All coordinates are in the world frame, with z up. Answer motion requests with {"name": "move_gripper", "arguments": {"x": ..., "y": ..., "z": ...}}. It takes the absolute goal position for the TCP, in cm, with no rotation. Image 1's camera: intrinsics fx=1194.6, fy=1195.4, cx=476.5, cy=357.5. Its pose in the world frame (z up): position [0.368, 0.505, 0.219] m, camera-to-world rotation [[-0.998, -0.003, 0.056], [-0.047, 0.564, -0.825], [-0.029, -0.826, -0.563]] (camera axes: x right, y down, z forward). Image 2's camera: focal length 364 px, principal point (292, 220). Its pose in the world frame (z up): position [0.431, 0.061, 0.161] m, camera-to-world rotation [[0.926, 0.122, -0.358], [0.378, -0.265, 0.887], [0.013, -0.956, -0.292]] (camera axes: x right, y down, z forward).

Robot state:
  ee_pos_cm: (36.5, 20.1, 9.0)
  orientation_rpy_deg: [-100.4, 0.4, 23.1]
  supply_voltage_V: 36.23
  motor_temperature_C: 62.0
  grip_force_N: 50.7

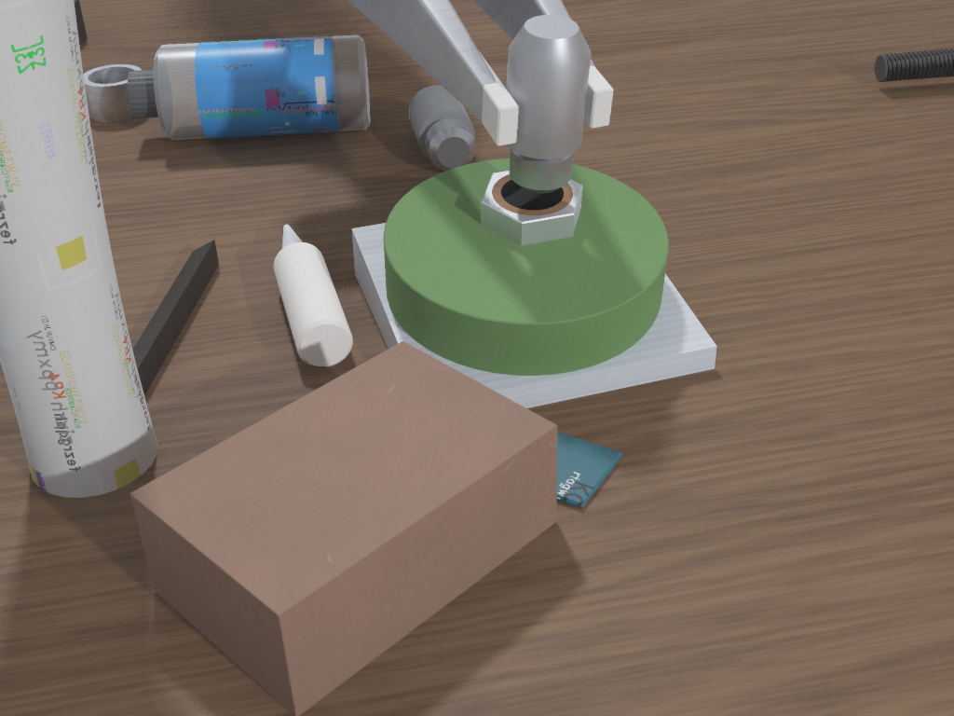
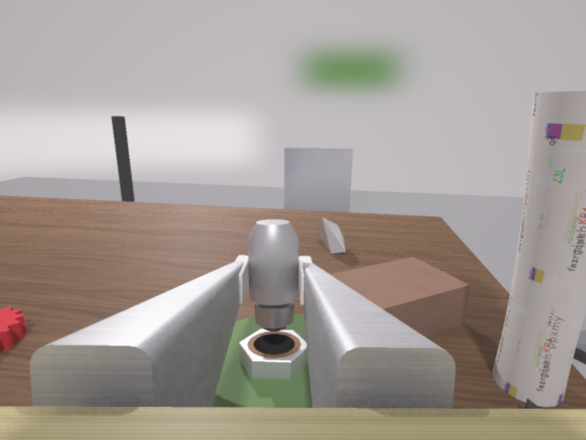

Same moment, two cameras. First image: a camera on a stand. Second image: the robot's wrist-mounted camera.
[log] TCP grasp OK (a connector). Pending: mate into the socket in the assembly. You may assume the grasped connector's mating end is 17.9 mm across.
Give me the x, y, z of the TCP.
(36.5, 20.1, 9.0)

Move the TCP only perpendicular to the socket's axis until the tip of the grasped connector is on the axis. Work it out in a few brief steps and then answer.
Now at (36.5, 20.1, 9.0)
Move by (0.2, -0.4, 0.1)
x: 36.5 + 0.2 = 36.7
y: 20.1 - 0.4 = 19.7
z: 9.0 + 0.1 = 9.1
Final answer: {"name": "move_gripper", "arguments": {"x": 36.7, "y": 19.7, "z": 9.1}}
